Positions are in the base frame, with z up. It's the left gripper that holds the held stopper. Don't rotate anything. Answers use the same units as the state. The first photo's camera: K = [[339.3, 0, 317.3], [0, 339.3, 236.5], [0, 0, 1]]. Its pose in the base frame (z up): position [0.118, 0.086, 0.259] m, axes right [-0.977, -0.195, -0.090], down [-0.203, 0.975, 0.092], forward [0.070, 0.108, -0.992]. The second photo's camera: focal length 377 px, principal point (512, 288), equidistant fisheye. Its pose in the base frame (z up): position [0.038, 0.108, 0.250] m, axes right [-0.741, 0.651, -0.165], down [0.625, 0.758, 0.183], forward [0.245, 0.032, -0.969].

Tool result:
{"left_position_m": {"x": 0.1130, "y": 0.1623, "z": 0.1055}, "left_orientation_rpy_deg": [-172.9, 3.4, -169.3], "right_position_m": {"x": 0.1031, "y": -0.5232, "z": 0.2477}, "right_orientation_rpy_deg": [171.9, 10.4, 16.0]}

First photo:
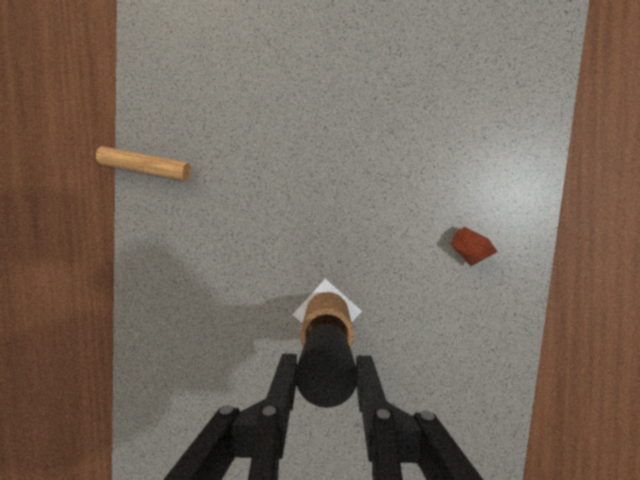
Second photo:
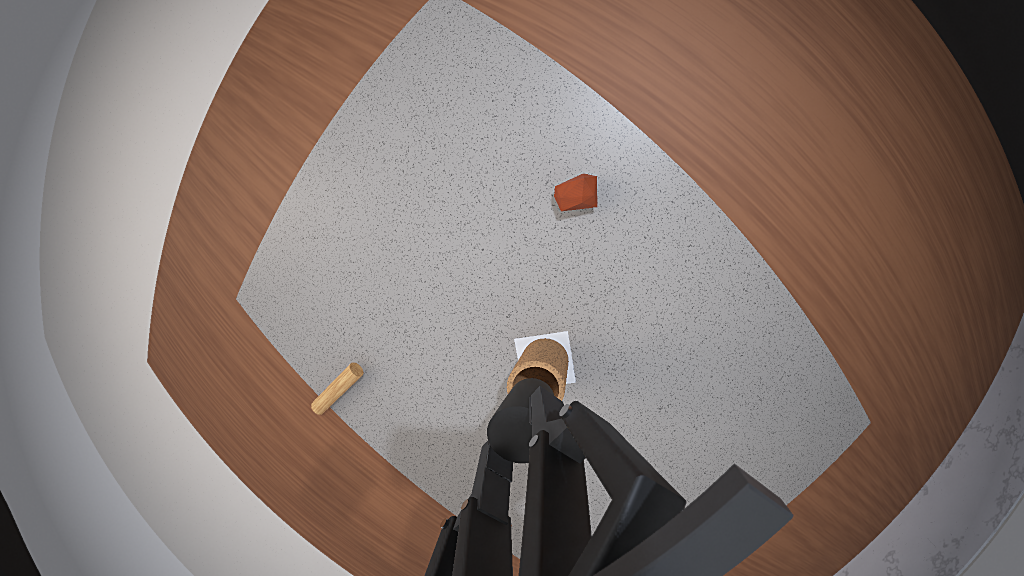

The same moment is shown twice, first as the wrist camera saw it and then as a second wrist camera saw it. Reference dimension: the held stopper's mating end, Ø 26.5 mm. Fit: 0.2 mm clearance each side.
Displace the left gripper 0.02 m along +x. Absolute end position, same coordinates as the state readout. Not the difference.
{"x": 0.1330, "y": 0.1623, "z": 0.1055}
